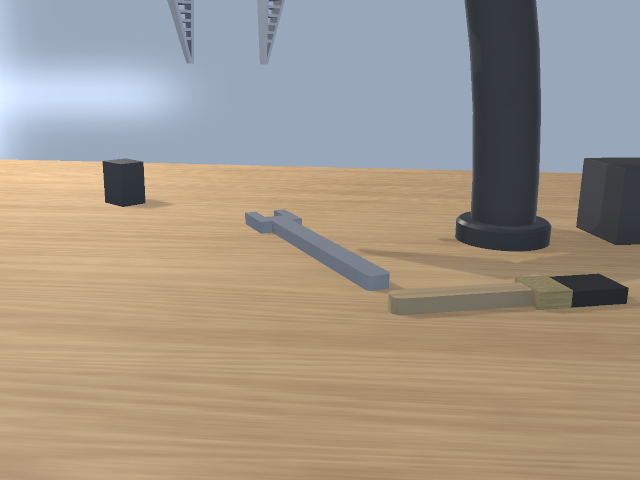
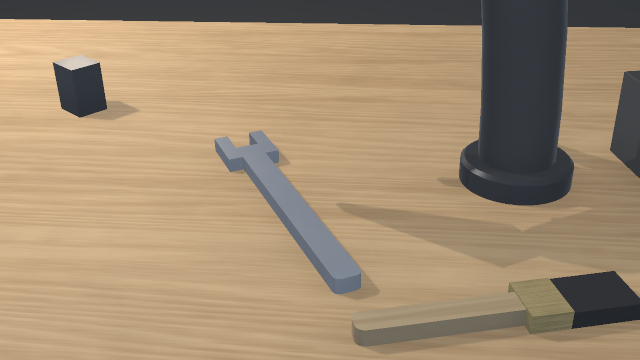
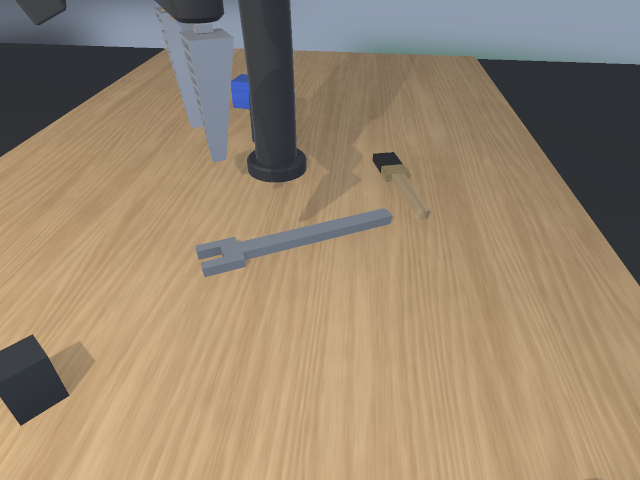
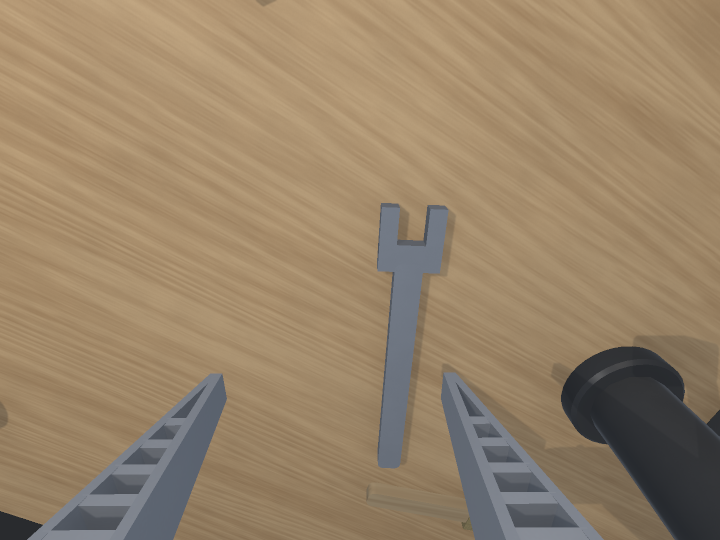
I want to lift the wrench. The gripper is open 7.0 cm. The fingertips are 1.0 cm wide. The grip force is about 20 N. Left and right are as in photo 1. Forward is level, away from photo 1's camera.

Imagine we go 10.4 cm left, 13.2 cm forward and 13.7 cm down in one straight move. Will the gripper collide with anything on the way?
Yes.
